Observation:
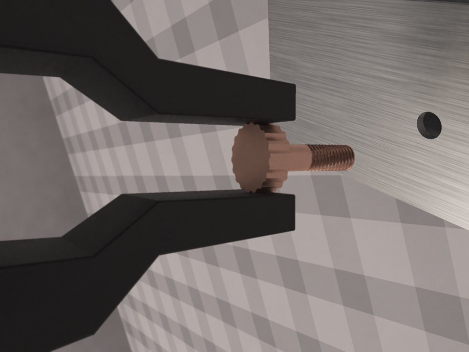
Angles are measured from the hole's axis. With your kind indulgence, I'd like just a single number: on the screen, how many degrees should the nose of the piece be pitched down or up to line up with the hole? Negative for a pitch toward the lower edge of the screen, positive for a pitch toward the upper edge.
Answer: +16°

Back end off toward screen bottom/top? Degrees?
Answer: Toward screen top, 16°

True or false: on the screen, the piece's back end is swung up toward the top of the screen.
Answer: True

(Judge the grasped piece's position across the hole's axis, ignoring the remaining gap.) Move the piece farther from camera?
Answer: No

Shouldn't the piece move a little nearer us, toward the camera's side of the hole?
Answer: Yes

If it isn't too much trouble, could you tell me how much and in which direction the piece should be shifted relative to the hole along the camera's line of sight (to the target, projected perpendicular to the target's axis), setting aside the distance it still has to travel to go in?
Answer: 7.7 mm toward the camera
